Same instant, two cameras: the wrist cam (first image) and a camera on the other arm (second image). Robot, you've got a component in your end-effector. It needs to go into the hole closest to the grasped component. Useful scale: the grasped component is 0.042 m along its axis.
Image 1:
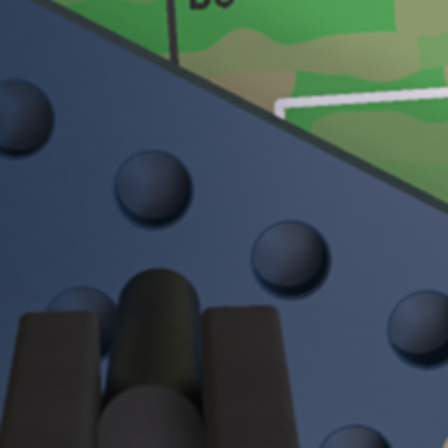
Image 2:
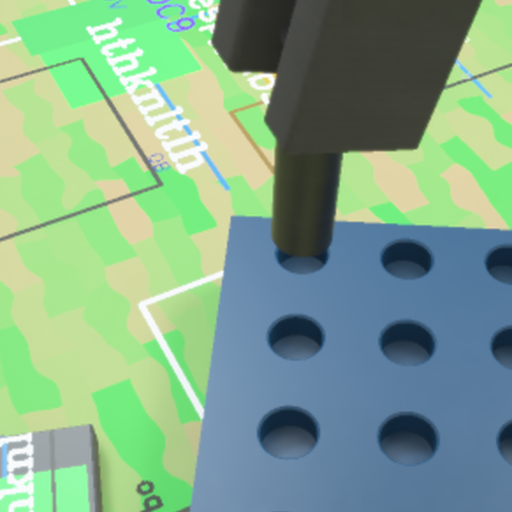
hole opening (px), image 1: (153, 190)
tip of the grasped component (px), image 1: (158, 308)
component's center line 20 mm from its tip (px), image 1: (155, 360)
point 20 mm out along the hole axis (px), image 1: (151, 210)
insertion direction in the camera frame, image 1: [0.00, -0.06, 1.00]
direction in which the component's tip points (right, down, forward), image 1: [0.01, -0.13, 0.99]
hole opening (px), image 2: (288, 432)
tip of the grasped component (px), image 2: (301, 234)
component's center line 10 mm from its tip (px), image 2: (305, 195)
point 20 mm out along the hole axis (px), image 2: (287, 388)
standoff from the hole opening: 0.067 m
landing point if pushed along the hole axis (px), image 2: (302, 419)
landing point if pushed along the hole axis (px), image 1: (163, 213)

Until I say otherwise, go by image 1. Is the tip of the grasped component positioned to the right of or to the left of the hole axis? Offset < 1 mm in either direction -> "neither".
right

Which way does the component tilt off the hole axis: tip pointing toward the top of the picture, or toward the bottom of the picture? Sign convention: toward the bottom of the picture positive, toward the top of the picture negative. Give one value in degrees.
-4

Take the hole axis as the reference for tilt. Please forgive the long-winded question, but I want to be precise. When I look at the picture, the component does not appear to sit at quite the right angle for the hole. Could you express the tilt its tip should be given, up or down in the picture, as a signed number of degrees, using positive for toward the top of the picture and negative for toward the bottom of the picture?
-4°

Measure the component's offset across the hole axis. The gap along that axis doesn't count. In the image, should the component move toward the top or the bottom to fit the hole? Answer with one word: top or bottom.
top

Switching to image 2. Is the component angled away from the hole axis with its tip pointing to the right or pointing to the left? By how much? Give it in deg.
4° left

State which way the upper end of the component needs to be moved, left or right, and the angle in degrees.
Left, 4 degrees
